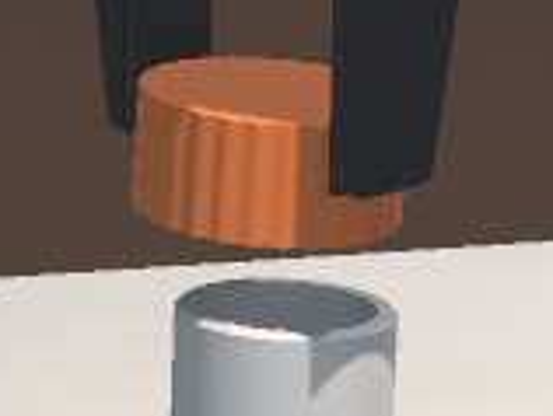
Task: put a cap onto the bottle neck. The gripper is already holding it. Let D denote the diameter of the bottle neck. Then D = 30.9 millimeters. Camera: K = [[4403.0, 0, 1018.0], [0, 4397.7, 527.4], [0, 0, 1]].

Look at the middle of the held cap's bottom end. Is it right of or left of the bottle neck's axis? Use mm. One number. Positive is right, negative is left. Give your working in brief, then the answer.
Bottom at (266, 210), bottle neck at (287, 306)
Gap along the axis ≈ 12.5 mm
Pushed straight on, it lands at (263, 296)
Its miss has a component of 24.3 px left
Scale that way ≈ 7.26 px/mm
Offset = 24.3 / 7.26 = 3.3 mm
=> -3.3

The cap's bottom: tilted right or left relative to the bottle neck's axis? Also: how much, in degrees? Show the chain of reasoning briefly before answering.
Bottom at (266, 210)
10 mm back along its center line: (271, 141)
If it were straight, that would be at (269, 140)
The difference has a component of 2.0 px right
At about 7.32 px/mm, that's 2.0 / 7.32 = 0.3 mm
Its upper end leans asin(0.3 / 10) = 2° that way, so its bottom points left
=> 2° left

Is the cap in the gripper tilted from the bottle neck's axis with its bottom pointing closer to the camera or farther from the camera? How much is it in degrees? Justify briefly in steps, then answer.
Bottom at (266, 210)
10 mm back along its center line: (271, 141)
If it were straight, that would be at (269, 140)
The difference has a component of 0.4 px closer to the camera
At about 1.69 px/mm, that's 0.4 / 1.69 = 0.2 mm
Its upper end leans asin(0.2 / 10) = 1° that way, so its bottom points farther from the camera
=> 1° farther

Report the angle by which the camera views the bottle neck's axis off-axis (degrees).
74

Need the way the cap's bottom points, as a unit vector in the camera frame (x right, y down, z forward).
[-0.12, 0.94, 0.32]
